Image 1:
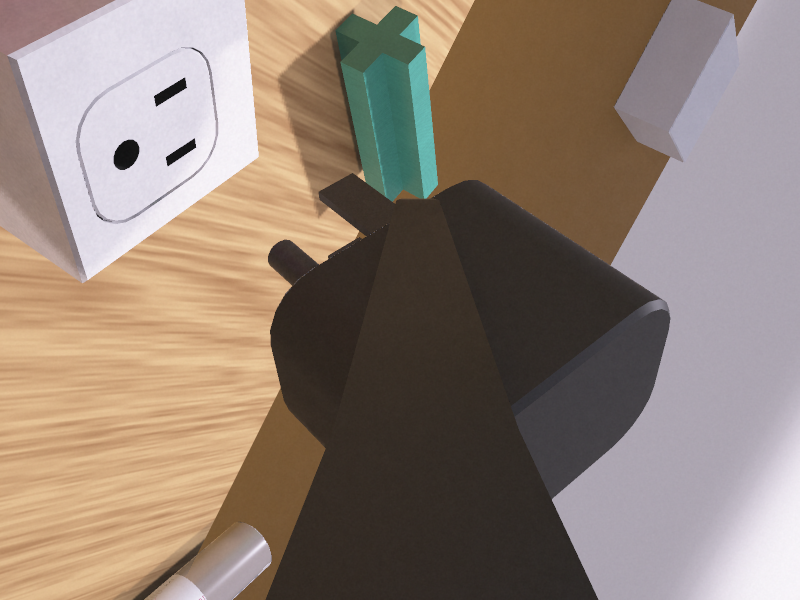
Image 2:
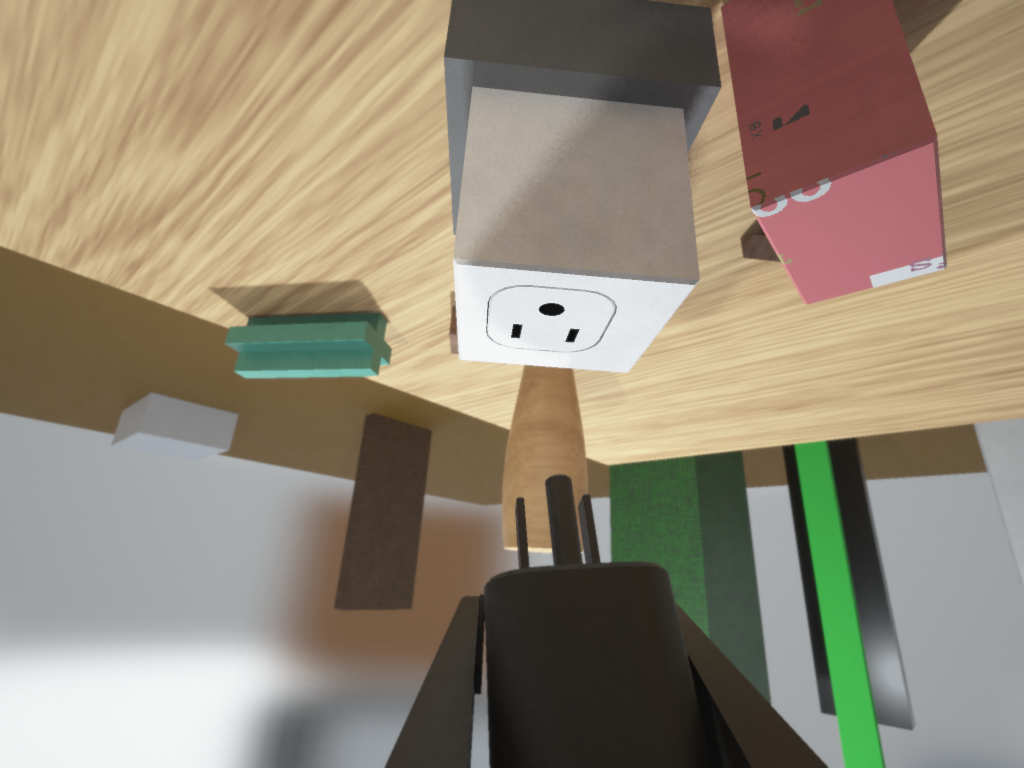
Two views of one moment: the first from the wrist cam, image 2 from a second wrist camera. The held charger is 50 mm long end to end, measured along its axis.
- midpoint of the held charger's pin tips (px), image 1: (311, 233)
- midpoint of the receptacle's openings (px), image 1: (153, 137)
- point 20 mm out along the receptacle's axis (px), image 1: (241, 188)
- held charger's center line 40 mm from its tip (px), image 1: (502, 391)
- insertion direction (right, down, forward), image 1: [-0.80, -0.48, 0.36]
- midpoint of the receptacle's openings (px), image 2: (547, 323)
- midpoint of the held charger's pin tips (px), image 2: (554, 491)
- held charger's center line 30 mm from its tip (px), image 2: (575, 675)
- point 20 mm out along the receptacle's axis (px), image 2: (545, 410)
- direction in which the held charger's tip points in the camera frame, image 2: [-0.06, -0.83, 0.55]
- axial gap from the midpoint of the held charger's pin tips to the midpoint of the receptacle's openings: 36.4 mm
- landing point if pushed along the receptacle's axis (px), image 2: (558, 319)
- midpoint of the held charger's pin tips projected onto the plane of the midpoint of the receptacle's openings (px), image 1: (142, 134)
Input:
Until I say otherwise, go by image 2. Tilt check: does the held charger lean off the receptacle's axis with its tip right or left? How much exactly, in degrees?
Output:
left, 7.3°
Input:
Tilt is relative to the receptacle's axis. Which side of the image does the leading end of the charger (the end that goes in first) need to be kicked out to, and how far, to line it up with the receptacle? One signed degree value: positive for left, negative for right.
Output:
-7.3°
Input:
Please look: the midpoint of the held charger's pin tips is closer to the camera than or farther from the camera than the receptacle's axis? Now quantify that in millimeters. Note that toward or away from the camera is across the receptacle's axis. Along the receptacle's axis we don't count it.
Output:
closer, 1.8 mm
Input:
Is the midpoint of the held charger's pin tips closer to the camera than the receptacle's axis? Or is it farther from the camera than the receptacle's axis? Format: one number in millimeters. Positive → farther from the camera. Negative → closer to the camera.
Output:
-1.8
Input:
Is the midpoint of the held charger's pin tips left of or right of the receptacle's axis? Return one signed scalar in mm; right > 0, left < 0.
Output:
2.2
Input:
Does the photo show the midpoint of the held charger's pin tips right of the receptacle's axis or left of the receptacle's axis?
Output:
right
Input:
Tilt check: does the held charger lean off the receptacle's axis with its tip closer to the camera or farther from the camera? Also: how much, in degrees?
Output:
farther, 12.3°
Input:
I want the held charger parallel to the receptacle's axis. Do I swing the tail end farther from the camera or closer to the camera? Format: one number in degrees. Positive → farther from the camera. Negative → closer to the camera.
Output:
12.3
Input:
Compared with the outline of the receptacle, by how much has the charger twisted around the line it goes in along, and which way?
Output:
Anticlockwise, 2.1°.
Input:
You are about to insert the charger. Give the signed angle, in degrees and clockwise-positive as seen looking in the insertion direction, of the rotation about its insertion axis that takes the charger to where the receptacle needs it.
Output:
+2.1°
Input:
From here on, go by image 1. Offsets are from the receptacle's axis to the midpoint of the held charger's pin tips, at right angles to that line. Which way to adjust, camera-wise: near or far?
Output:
Far.
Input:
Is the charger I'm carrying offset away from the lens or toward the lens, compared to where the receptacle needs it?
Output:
It's offset toward the lens.
